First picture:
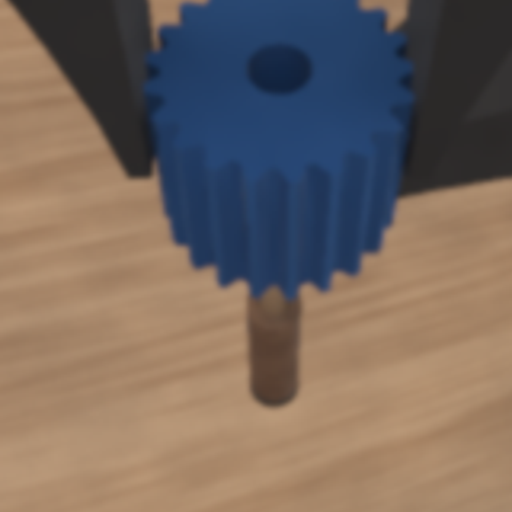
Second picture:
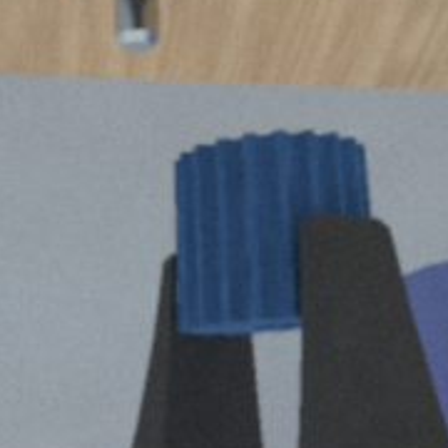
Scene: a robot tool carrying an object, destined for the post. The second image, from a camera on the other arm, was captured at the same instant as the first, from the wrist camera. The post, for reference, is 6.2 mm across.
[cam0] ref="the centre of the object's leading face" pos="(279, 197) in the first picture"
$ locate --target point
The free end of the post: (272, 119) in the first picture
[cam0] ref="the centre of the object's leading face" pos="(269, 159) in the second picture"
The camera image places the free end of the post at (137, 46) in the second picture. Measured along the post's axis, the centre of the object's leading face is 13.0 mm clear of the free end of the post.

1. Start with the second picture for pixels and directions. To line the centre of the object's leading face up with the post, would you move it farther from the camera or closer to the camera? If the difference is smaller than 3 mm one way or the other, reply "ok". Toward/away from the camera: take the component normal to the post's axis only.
closer
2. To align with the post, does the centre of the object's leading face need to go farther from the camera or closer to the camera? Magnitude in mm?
12.1 mm closer
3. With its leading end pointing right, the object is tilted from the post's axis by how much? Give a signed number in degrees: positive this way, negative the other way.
0.0
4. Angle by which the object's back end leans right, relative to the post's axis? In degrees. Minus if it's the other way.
0.0
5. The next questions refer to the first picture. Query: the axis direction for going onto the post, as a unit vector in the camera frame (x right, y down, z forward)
[0.04, 0.52, 0.85]
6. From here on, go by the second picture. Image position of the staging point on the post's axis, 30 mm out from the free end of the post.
(142, 273)
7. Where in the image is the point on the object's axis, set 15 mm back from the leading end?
(276, 265)
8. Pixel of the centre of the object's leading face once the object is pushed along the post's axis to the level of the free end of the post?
(263, 72)
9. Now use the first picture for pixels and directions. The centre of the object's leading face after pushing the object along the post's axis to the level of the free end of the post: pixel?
(279, 252)
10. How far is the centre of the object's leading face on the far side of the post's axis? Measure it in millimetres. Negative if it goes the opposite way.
-21.0
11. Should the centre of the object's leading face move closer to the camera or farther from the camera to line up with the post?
farther
